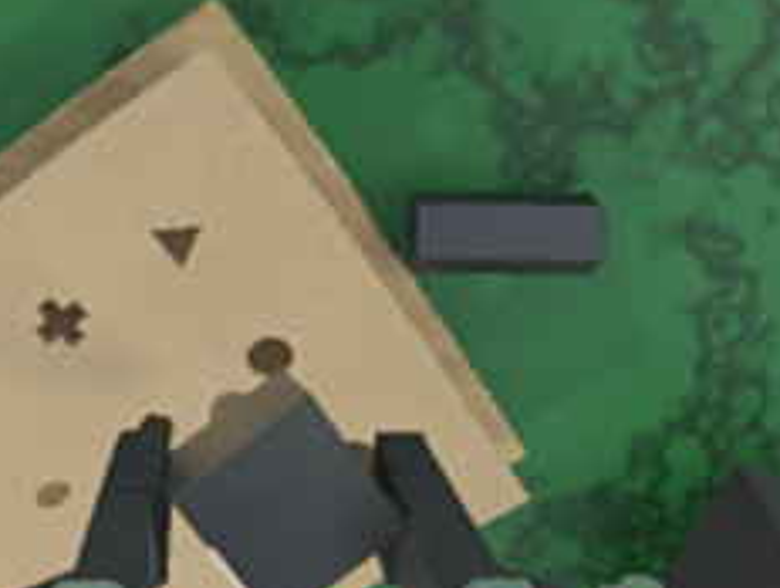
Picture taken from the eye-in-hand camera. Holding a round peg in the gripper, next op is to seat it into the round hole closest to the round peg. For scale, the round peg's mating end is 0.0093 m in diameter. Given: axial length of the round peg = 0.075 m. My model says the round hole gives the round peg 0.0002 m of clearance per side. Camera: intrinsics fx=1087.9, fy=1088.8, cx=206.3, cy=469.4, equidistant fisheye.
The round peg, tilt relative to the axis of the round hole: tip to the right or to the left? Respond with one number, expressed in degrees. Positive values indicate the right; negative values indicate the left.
-6
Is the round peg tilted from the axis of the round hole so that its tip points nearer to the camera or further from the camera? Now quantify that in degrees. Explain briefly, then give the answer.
If it were straight, the round peg would be seen about 32° from end-on
It's seen about 10° from end-on
Its tail end leans 32 - 10 = 22° nearer to the camera, so its tip points further from the camera
Final answer: further, 22°
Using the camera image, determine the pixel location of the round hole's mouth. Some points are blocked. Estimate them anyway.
(270, 358)
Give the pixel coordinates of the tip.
(233, 415)
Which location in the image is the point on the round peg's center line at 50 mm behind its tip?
(266, 472)
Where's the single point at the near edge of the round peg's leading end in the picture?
(231, 393)
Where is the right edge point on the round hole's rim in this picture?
(294, 356)
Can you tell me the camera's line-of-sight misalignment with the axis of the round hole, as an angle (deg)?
29°
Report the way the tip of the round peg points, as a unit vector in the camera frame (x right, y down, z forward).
[-0.07, -0.20, 0.98]
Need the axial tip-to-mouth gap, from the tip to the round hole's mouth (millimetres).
20.7 mm
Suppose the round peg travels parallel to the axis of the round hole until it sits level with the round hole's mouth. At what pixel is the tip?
(232, 360)
